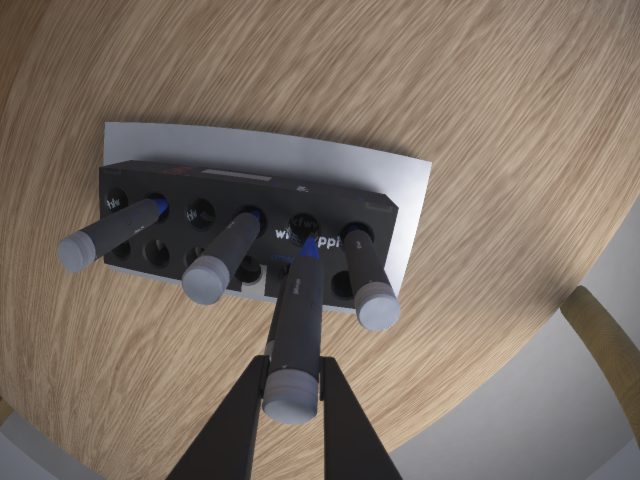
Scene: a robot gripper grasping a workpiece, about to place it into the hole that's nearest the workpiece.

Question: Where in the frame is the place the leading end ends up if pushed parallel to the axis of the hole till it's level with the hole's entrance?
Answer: (312, 229)

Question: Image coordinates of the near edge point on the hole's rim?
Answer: (305, 214)

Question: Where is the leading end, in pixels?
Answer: (311, 233)

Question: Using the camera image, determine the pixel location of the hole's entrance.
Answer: (302, 230)

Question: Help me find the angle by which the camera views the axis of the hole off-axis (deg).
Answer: 17.9

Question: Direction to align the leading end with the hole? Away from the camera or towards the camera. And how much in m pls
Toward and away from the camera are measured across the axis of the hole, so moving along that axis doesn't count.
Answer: 0.0014 m away

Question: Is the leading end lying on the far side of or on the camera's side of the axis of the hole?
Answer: Camera's side

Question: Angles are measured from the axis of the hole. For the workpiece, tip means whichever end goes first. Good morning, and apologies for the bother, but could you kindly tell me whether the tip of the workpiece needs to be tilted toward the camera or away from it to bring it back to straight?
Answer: Away

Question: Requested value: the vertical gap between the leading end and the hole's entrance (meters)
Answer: 0.0080

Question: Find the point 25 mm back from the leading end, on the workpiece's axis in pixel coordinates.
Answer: (309, 252)
